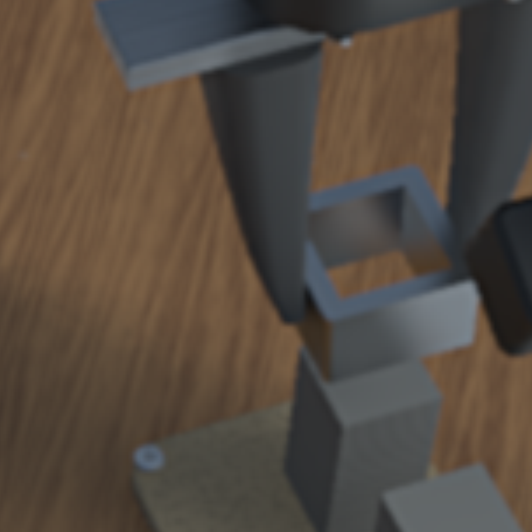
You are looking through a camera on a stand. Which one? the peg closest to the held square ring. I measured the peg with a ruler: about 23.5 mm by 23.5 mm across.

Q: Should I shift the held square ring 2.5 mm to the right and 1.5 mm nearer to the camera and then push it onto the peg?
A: No. Swing the held square ring's rear end 3.3° to the right, pivoting on its leading end. Roll it 2.5° anticlockwise, as seen from its rear end. Then make that move, and guide it straight on.
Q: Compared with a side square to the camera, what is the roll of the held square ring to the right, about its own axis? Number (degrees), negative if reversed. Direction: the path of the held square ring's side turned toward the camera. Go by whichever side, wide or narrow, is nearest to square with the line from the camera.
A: +25.5
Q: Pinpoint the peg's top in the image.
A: [370, 371]
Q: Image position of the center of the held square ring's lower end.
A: [369, 306]
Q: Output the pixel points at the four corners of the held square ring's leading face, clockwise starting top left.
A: [265, 270], [411, 229], [476, 342], [324, 386]
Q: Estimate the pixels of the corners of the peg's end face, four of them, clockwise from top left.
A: [299, 346], [396, 317], [442, 397], [343, 426]
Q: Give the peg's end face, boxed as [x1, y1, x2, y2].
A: [299, 317, 442, 426]
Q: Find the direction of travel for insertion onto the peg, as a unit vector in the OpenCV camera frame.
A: [0.04, 0.64, 0.76]
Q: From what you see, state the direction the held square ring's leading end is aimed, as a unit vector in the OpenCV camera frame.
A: [0.09, 0.66, 0.75]
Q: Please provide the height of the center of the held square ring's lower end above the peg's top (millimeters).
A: 20.5
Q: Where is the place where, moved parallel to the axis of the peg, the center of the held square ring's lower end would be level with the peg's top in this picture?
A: [359, 364]
